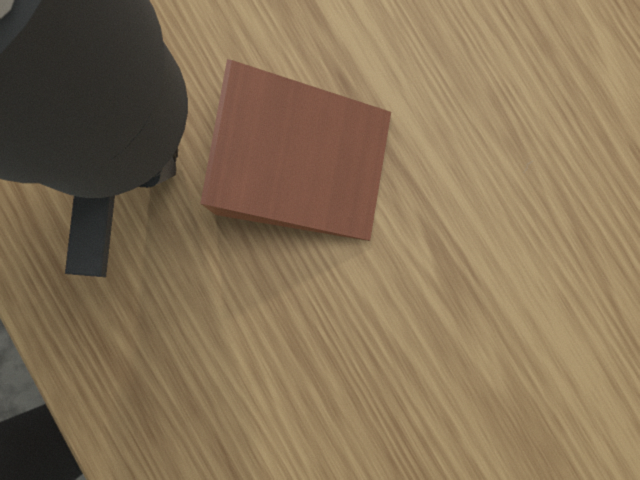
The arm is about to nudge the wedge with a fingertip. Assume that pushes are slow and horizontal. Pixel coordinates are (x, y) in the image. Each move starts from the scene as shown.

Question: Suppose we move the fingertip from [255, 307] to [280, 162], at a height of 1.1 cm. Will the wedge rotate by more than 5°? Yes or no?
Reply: No

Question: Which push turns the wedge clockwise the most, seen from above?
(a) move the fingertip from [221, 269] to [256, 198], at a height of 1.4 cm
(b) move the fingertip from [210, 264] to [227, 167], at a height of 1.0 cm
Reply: (b)

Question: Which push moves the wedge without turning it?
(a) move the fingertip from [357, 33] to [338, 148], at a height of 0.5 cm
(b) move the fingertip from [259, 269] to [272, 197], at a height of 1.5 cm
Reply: (b)

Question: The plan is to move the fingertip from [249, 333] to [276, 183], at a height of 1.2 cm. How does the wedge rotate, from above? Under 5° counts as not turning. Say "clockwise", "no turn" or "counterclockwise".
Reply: no turn
